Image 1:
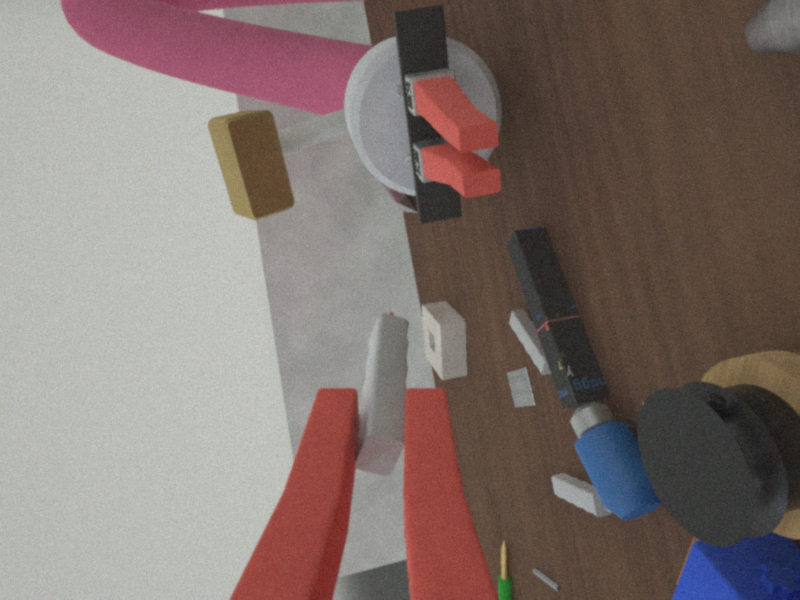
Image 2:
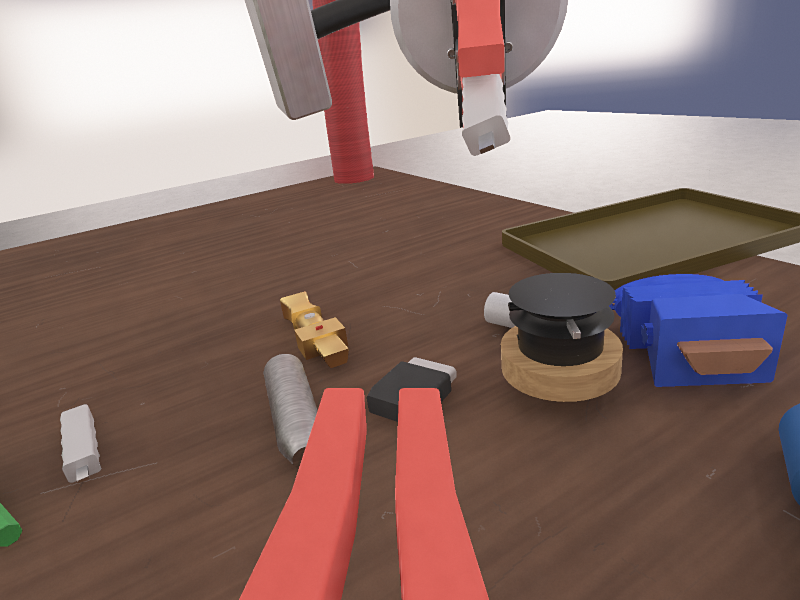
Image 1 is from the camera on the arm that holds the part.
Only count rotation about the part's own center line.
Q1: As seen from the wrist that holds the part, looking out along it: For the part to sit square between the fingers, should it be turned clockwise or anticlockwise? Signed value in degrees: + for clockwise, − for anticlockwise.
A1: -19
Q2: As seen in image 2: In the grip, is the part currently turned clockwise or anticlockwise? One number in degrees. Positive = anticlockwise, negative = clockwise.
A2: 19
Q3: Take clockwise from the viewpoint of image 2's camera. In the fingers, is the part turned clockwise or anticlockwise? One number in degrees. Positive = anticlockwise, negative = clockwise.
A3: 19
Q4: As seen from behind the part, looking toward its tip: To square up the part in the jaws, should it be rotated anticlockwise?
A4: yes
